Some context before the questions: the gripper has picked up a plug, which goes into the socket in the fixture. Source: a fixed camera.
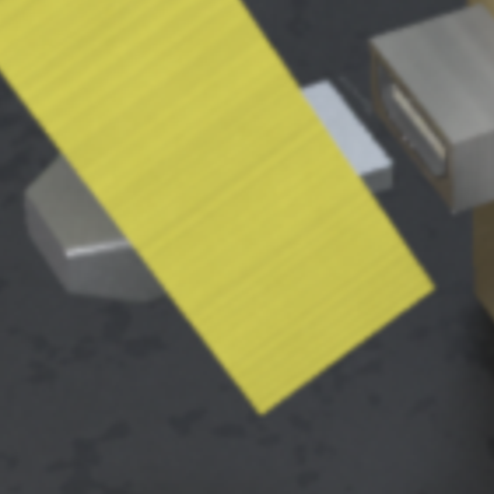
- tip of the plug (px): (362, 140)
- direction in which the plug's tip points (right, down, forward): [0.90, -0.33, 0.28]
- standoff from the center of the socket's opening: 5.2 mm
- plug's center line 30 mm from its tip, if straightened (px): (68, 236)
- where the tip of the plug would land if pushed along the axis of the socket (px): (412, 124)
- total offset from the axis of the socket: 0.1 mm
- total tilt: 0°
